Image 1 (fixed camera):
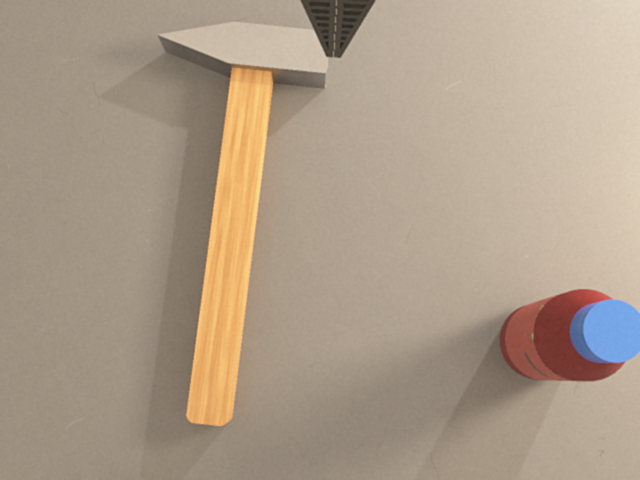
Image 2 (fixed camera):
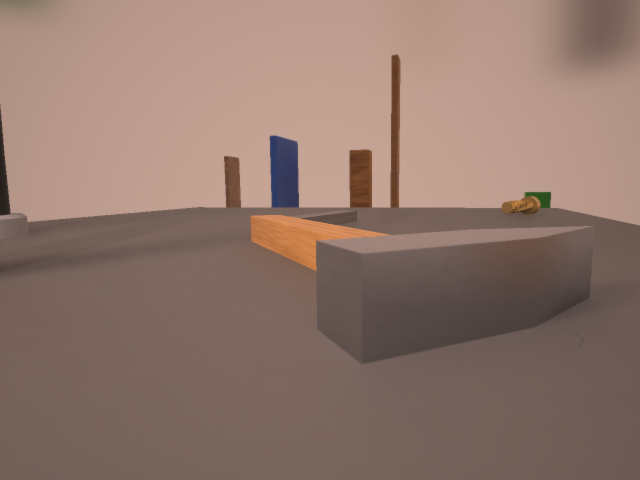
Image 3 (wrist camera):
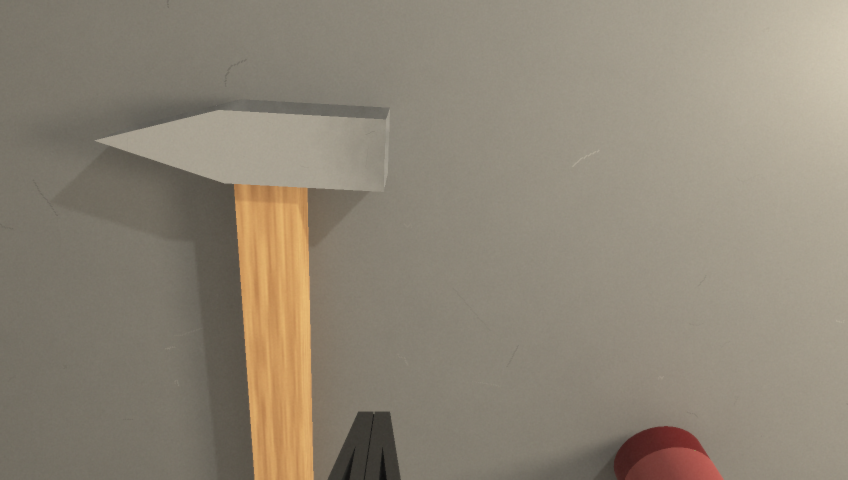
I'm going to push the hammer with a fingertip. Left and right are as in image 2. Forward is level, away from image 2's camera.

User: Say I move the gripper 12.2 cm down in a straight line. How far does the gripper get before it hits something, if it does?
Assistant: All the way
